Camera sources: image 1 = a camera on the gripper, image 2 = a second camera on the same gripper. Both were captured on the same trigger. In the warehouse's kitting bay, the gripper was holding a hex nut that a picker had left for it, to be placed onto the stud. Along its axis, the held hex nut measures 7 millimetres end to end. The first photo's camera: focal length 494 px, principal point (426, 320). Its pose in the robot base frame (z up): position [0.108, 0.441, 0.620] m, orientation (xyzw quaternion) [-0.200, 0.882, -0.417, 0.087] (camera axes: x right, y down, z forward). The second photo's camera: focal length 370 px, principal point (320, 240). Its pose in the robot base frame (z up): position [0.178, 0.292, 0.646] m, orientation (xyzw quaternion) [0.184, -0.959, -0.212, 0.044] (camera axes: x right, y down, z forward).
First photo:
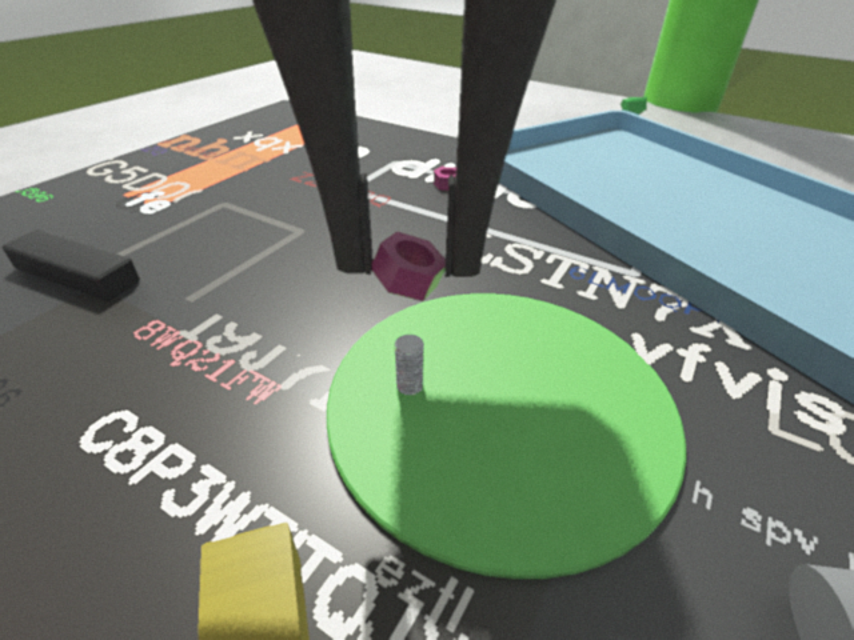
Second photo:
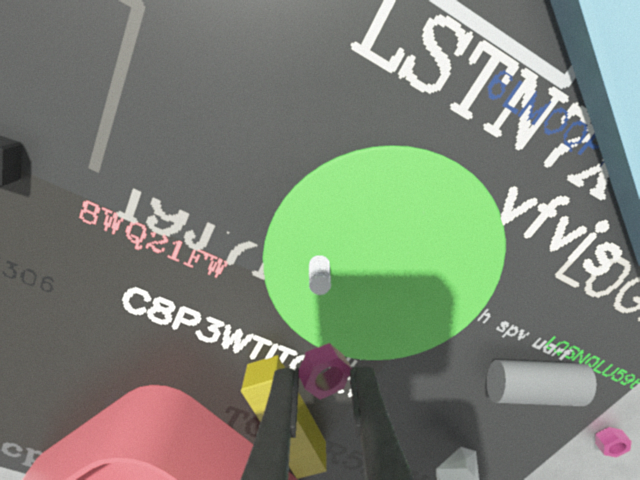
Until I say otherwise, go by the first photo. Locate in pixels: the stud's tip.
(409, 343)
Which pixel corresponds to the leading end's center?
(403, 278)
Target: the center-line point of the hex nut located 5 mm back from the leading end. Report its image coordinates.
(412, 260)
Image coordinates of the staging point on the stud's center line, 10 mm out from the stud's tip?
(408, 312)
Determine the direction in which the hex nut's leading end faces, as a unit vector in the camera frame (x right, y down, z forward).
[-0.37, 0.71, 0.60]
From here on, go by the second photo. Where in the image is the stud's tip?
(319, 285)
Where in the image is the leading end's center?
(320, 362)
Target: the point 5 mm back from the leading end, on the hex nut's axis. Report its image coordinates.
(326, 374)
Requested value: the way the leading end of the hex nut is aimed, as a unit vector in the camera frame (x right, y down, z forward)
[-0.36, -0.38, 0.85]
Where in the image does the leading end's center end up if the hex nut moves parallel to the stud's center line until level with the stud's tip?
(319, 309)
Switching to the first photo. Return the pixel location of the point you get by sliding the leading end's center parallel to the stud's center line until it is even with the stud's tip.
(405, 370)
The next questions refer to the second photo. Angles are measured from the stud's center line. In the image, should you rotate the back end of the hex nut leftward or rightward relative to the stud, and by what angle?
Leftward, 21°
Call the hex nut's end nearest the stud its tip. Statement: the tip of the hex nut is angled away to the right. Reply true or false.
false
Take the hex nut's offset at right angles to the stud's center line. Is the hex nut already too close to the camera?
No
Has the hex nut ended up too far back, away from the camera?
Yes
